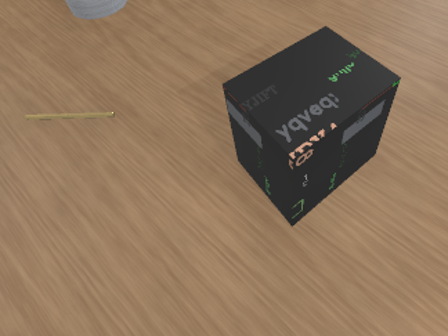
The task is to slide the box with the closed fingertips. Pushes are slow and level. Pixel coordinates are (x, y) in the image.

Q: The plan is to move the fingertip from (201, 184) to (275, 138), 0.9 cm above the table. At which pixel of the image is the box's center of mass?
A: (309, 124)

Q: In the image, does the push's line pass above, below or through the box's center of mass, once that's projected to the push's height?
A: Above it

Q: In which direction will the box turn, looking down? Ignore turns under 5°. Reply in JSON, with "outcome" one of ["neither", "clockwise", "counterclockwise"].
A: {"outcome": "clockwise"}
